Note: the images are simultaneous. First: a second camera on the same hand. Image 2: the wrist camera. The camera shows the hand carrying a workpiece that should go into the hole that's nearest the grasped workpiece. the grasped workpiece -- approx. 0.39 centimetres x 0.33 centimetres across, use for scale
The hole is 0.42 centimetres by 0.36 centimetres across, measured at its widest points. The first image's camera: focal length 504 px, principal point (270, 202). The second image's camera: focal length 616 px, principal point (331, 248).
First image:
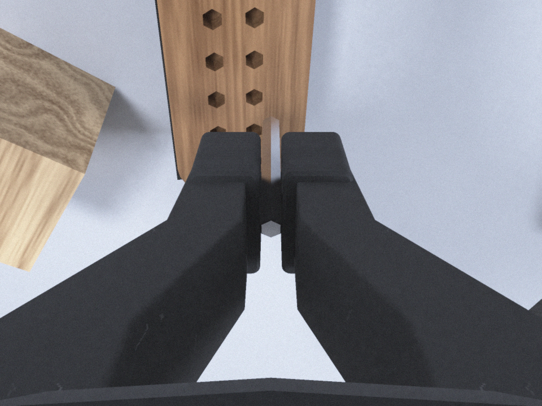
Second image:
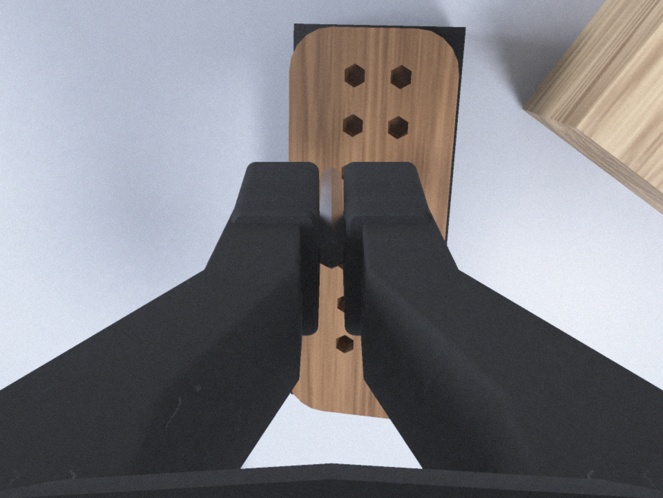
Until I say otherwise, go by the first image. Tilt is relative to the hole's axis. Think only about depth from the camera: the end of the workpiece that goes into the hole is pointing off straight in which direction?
Away from the camera

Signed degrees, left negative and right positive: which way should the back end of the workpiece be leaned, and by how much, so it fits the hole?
+8.0°

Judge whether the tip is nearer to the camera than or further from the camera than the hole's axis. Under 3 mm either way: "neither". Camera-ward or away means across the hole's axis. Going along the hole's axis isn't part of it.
neither
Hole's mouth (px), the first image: (254, 97)
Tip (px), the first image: (271, 123)
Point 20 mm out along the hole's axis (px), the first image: (269, 150)
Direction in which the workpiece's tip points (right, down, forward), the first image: [0.00, -0.60, 0.80]
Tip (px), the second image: (331, 177)
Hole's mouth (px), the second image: (351, 173)
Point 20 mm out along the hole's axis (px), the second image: (333, 195)
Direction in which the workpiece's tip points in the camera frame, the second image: [0.00, -0.39, 0.92]
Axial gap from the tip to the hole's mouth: 9.5 mm
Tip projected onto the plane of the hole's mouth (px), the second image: (339, 167)
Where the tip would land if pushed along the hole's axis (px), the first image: (263, 100)

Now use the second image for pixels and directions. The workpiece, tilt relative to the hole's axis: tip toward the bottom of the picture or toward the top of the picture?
Up

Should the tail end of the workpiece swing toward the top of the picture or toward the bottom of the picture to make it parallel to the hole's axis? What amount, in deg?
Up, 5.5 degrees

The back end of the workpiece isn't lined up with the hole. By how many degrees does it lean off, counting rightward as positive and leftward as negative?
+9.6°

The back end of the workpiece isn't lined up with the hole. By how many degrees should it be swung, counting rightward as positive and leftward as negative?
-9.6°
